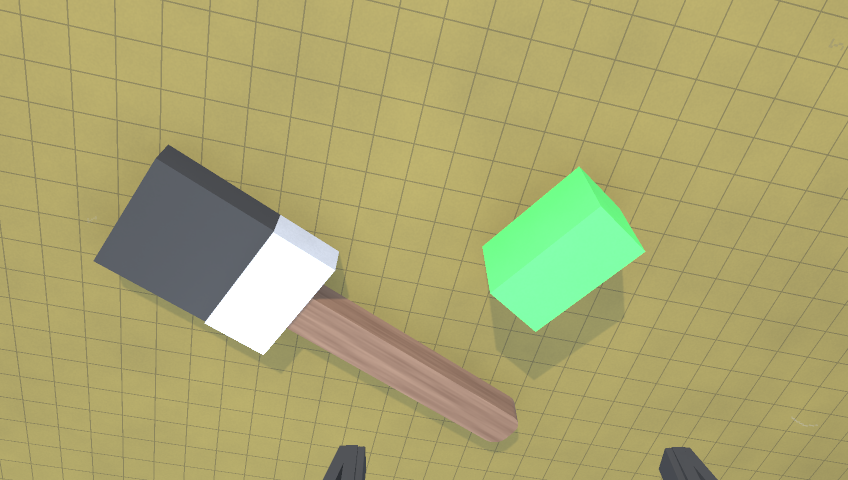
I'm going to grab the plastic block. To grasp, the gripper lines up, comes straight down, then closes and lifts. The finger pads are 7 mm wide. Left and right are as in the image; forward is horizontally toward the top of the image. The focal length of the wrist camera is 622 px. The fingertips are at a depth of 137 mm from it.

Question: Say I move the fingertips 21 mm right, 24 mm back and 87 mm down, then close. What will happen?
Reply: It slips out as the fingers close.

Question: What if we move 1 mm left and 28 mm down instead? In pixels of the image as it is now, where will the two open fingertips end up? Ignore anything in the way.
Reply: (368, 369) and (619, 371)

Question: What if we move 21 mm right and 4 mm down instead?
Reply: (460, 441) and (748, 443)

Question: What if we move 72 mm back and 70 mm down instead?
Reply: (388, 436) and (562, 437)

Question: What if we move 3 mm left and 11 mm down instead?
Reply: (357, 419) and (634, 420)

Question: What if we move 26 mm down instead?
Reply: (373, 372) and (626, 374)
